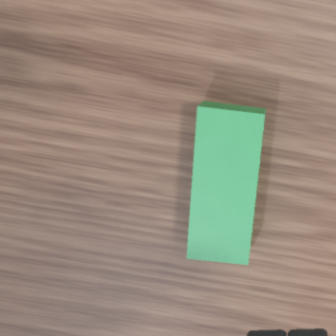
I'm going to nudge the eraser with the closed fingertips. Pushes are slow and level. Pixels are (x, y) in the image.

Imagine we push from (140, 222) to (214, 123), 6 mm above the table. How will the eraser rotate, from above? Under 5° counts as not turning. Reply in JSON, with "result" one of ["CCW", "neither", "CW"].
{"result": "CW"}
